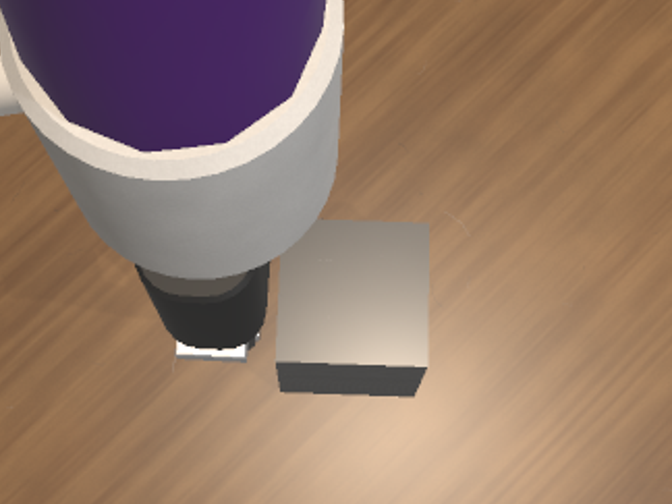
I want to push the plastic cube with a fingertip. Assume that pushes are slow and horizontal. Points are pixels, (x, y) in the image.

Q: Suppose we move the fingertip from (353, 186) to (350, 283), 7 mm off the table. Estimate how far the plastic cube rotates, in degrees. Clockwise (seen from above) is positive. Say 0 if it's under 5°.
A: 0
